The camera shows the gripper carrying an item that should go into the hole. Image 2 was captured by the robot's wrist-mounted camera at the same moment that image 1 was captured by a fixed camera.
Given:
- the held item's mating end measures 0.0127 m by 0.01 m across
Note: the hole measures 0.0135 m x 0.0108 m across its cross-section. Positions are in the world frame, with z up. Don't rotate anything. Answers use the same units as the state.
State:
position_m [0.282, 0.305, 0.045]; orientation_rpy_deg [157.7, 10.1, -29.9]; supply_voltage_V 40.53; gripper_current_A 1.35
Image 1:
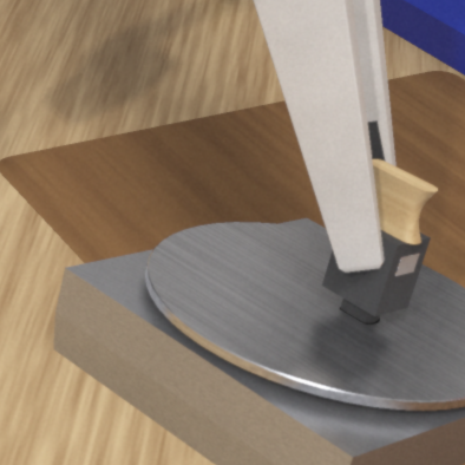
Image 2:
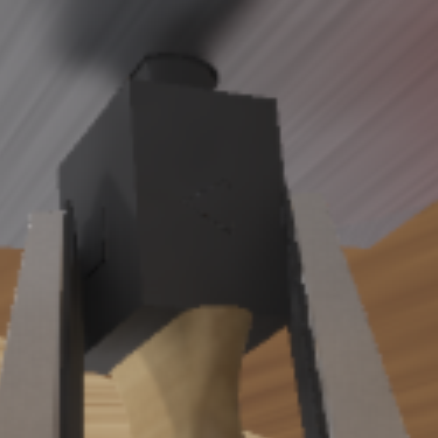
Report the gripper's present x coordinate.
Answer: 0.282
